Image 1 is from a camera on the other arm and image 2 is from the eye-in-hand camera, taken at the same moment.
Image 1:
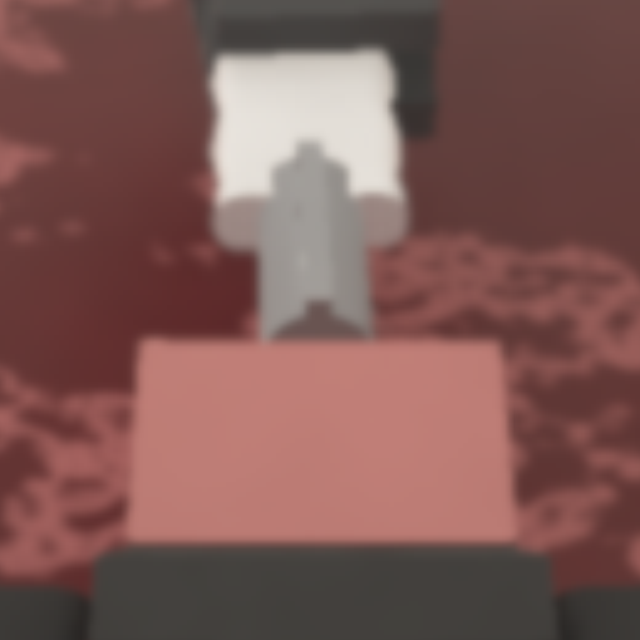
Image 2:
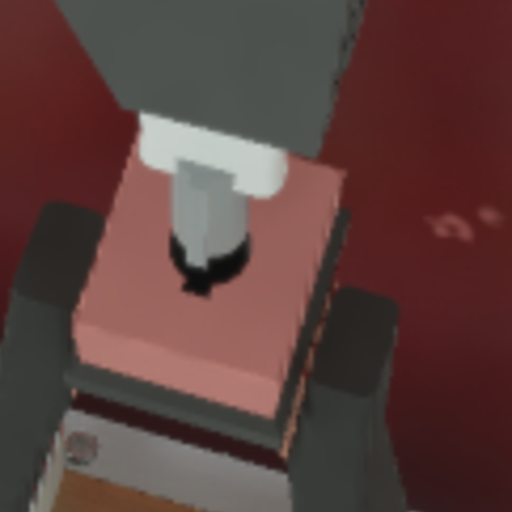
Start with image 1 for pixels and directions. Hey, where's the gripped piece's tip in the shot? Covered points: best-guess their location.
[318, 353]
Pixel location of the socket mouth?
[319, 456]
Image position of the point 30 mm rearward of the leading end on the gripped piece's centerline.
[303, 82]
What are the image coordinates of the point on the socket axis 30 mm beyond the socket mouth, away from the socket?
[316, 119]
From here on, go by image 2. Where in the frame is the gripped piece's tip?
[210, 223]
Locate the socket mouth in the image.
[210, 245]
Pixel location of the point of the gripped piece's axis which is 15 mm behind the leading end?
[213, 150]
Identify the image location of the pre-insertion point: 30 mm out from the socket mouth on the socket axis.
[213, 143]
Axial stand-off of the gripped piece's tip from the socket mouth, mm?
8.1 mm
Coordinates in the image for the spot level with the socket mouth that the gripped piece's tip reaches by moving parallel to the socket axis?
[209, 248]
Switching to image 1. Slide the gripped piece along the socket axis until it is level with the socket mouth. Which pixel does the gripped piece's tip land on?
[319, 453]
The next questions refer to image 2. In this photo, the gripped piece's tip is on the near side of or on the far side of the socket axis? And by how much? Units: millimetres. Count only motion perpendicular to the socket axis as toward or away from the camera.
near side, 0.2 mm
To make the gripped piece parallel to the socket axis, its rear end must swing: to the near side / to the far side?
near side
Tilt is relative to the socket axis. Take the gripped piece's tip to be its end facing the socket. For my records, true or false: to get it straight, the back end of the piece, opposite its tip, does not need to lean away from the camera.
True
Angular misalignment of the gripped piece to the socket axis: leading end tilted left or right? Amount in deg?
0°
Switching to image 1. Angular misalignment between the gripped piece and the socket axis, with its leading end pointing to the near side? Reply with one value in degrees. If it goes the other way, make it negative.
8
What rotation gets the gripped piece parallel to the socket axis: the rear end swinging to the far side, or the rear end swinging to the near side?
near side
